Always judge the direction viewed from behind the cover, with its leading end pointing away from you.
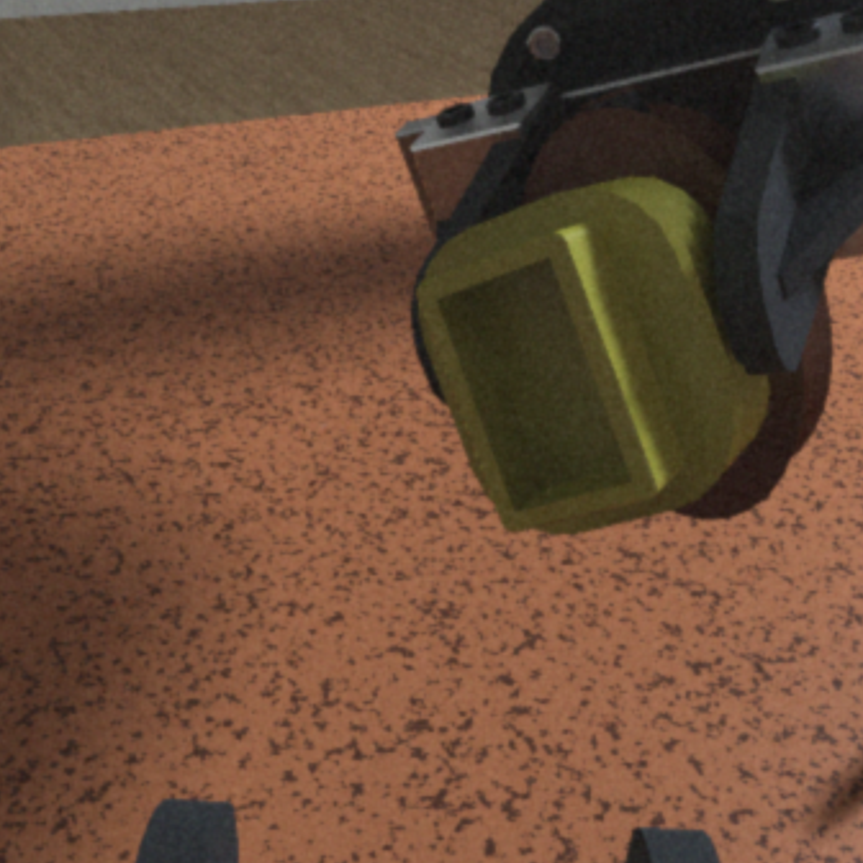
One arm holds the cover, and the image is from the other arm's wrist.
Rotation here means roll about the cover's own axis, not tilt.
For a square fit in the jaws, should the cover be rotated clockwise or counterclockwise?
counterclockwise
